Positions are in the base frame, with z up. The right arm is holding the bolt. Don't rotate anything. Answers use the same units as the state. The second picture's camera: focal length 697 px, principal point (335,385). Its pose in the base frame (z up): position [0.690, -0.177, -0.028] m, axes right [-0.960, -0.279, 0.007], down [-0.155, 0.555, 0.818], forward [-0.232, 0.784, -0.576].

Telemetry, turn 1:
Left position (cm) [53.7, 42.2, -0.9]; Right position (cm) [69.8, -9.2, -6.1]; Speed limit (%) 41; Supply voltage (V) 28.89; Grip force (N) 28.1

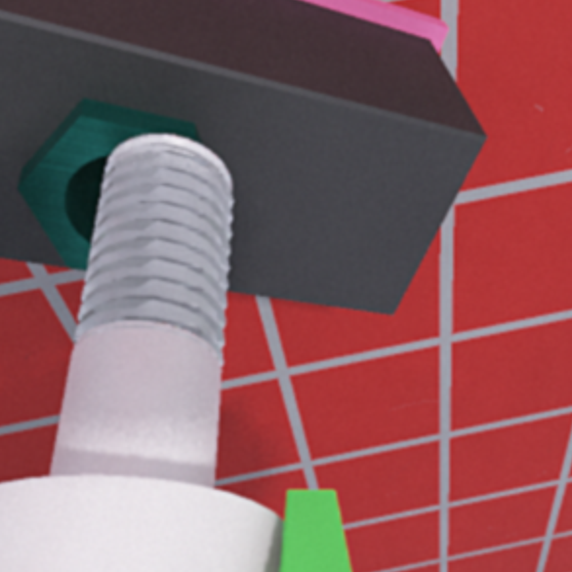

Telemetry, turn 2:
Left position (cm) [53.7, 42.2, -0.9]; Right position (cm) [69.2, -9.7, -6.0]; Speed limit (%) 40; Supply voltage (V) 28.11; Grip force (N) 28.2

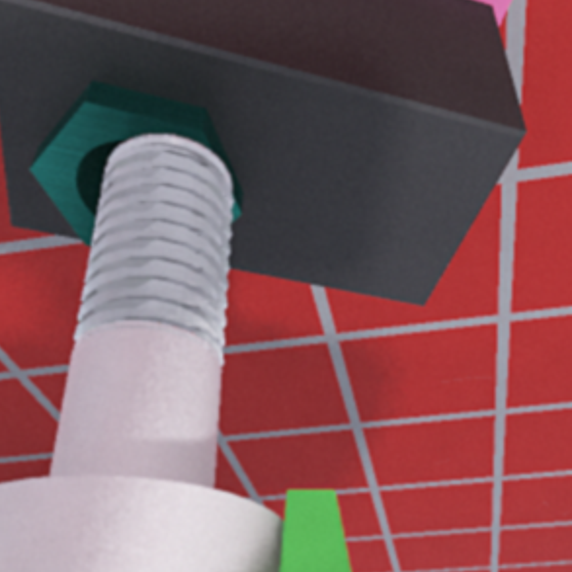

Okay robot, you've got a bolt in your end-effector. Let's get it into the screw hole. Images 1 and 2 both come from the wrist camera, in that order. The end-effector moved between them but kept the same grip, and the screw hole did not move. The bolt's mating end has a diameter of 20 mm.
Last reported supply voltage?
28.11 V

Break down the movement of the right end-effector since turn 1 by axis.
[-0.6, -0.5, 0.1]

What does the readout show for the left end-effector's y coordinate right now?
42.2

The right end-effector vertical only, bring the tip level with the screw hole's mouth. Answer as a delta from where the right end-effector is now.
[0.0, 0.0, -0.5]
